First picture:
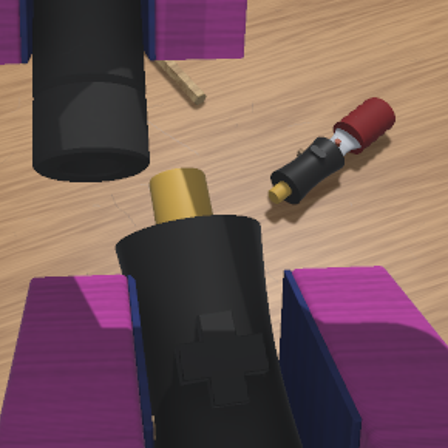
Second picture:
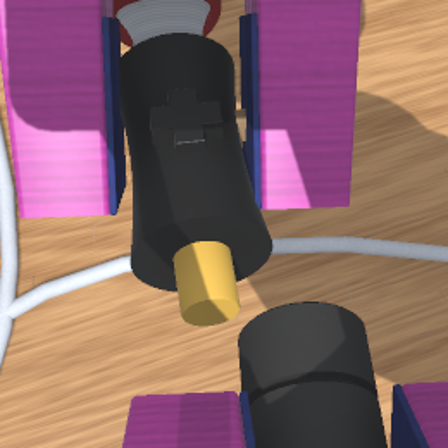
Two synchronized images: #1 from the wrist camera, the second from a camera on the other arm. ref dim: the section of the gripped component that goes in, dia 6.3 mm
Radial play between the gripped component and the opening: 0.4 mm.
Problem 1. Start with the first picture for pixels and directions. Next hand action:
Swing the gripped component's tail end 6 deg left and 4 deg away from the camera, pivoting on its leading end. Shift the gripped component 9.4 mm left and 1.3 mm away from the camera. Then slide it straight in.

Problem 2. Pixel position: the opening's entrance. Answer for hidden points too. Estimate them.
[91, 168]

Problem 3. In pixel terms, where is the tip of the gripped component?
[176, 177]

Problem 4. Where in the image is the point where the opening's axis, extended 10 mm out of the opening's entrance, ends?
[93, 258]

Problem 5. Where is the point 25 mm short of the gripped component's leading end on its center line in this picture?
[221, 426]

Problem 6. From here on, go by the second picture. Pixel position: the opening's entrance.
[301, 334]

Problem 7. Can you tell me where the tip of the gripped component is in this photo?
[210, 312]

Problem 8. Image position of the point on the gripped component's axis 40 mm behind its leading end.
[168, 39]

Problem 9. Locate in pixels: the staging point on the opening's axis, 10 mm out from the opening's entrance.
[290, 256]

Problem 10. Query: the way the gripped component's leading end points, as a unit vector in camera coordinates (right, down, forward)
[0.15, 0.79, -0.60]

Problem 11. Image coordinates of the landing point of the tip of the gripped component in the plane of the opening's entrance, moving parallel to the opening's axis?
[211, 328]

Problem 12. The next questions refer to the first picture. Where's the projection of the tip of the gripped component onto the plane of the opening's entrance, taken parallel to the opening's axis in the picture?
[175, 161]
